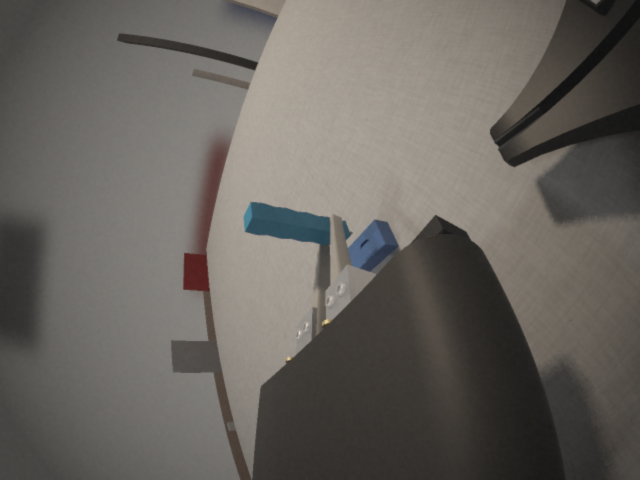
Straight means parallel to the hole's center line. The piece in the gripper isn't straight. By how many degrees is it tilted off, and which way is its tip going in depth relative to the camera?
2°, tip away from the camera
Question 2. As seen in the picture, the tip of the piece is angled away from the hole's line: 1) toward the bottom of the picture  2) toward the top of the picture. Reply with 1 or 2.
1
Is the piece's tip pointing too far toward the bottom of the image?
Yes
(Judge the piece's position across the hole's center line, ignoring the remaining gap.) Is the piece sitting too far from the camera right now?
No
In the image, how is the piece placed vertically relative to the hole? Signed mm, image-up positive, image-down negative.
+3.5 mm
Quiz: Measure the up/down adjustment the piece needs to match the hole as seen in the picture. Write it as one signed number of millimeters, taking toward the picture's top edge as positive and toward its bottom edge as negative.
-3.5 mm
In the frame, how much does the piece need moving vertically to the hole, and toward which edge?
3.5 mm, toward the bottom edge
